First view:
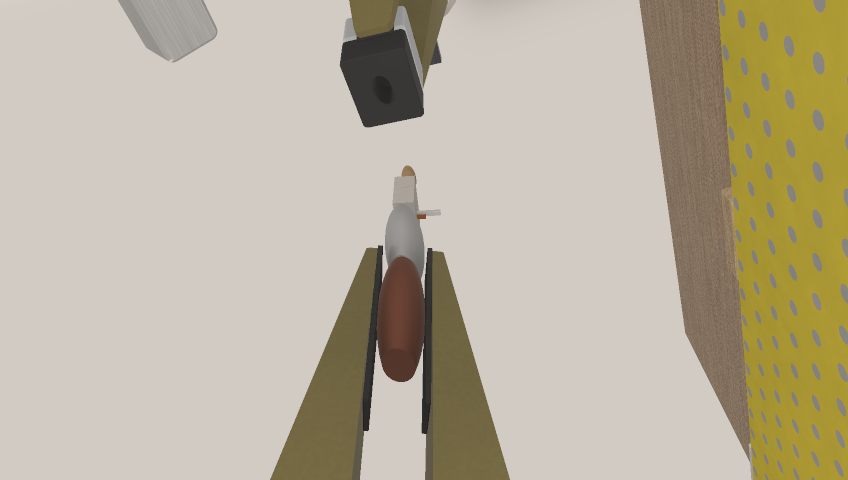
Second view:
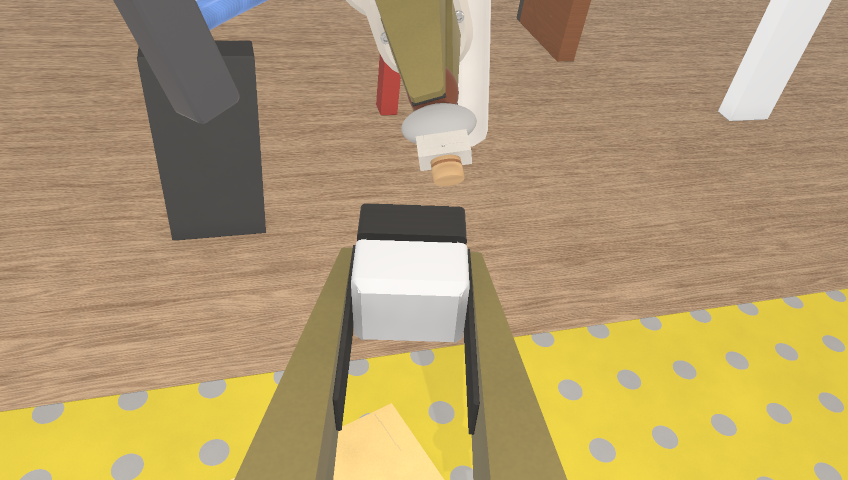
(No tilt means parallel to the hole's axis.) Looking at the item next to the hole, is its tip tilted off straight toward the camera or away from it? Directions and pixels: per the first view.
Its tip is tilted off away from the camera.
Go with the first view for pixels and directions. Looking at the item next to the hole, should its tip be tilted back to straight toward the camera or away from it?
Its tip should be tilted back toward the camera.
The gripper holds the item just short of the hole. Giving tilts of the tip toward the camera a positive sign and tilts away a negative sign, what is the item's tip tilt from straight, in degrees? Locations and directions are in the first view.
-5°
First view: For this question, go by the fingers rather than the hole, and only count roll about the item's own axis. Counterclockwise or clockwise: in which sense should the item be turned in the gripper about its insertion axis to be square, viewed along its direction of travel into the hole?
Clockwise
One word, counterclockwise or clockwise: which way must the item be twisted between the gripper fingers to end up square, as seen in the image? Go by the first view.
clockwise
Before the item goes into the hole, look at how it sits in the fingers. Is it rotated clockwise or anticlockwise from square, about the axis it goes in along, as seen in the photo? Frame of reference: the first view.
It's rotated anticlockwise from square.
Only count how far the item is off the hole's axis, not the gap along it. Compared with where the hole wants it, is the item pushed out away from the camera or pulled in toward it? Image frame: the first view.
Pushed out
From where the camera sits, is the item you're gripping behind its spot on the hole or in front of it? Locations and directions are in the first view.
Behind
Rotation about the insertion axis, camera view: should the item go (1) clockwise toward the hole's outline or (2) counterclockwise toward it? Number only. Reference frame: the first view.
2
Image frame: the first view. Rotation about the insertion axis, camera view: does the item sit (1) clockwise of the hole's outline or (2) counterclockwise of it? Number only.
1
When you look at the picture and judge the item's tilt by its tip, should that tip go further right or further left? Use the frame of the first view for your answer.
The tip should go further left.
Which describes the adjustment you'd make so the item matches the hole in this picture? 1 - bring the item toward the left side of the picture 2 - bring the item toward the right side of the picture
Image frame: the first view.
1
